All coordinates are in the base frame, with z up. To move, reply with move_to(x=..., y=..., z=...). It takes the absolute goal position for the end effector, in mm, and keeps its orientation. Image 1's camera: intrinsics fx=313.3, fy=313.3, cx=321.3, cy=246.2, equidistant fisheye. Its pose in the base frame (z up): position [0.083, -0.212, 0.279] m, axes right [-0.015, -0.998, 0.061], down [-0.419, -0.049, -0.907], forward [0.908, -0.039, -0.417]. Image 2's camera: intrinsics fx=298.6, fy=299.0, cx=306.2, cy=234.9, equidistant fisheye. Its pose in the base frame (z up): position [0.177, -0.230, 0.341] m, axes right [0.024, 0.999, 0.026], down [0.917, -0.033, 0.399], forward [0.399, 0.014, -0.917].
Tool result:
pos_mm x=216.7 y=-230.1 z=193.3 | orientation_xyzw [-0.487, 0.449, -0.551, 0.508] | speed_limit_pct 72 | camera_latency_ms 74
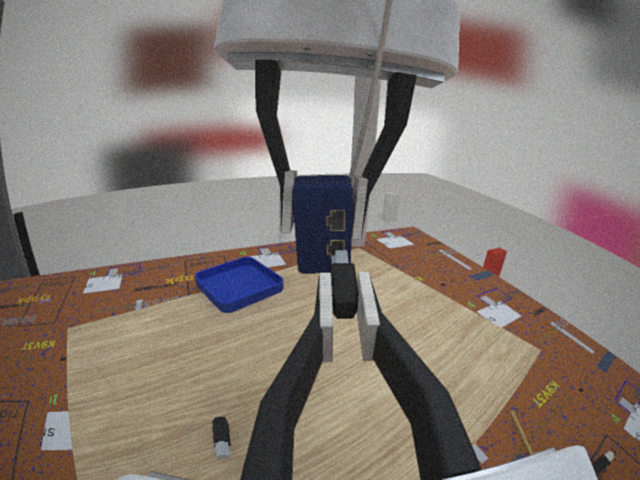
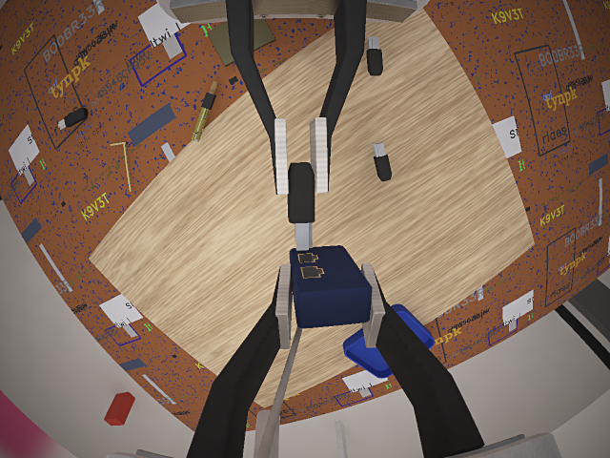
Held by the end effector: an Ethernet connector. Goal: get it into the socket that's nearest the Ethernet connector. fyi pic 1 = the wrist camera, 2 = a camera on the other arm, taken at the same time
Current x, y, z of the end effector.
x=216.7 y=-230.1 z=193.3

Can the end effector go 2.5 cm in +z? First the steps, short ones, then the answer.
Now at x=216.7 y=-230.1 z=193.3
Move by x=0.0 y=0.0 z=25.0
x: 216.7 + 0.0 = 216.7
y: -230.1 + 0.0 = -230.1
z: 193.3 + 25.0 = 218.3
So: move_to(x=216.7, y=-230.1, z=218.3)

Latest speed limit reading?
72%

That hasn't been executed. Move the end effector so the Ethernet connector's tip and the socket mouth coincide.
move_to(x=221.4, y=-227.9, z=196.9)
